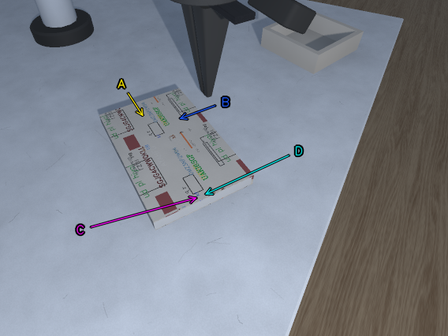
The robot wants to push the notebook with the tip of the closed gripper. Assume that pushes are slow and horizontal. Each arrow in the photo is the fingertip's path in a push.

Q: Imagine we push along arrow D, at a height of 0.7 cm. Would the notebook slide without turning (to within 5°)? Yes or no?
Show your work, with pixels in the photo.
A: The push goes from (288, 155) to (206, 193).
In the photo, it goes mostly left.
The center of mass is at (169, 146).
The push's line passes below the center of mass.
Pushing left, below the center of mass, turns it clockwise.
Answer: No
